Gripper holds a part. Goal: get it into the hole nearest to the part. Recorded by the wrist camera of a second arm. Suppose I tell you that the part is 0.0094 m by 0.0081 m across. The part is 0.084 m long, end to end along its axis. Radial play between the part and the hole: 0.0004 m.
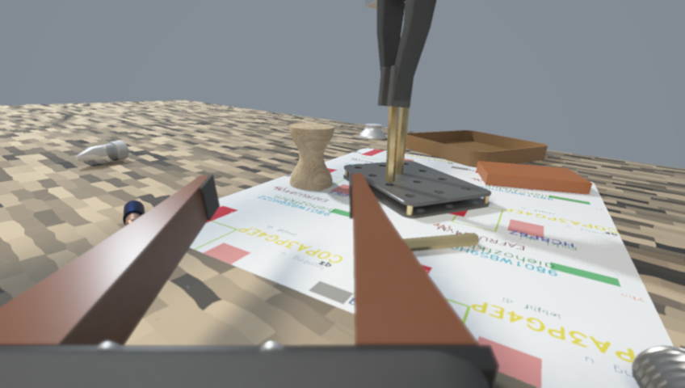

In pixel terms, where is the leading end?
[389, 181]
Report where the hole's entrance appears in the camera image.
[390, 184]
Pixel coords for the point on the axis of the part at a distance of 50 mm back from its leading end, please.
[392, 130]
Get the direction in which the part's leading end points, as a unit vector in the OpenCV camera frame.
[0.00, 0.92, 0.40]
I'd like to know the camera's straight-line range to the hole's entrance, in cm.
33.9 cm
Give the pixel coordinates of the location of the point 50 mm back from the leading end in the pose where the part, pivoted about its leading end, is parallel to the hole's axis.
[394, 130]
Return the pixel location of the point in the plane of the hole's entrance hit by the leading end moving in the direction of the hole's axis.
[389, 184]
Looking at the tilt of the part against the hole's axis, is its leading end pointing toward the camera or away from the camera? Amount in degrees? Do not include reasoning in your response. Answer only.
away, 5 degrees
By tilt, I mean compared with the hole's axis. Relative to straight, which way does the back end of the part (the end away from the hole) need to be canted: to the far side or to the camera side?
Far side
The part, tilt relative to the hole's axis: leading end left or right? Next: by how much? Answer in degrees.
right, 2 degrees
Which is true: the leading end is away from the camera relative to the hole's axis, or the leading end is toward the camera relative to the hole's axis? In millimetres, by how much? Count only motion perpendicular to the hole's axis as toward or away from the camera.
Can't tell exactly from this view: somewhere between 9 mm toward and 5 mm away. I'd look again from closer, or from another side.
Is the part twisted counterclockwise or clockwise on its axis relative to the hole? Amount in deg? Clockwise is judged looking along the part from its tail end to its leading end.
Can't tell exactly from this view: somewhere between 27 degrees clockwise and 22 degrees counterclockwise. I'd look again from closer, or from another side.
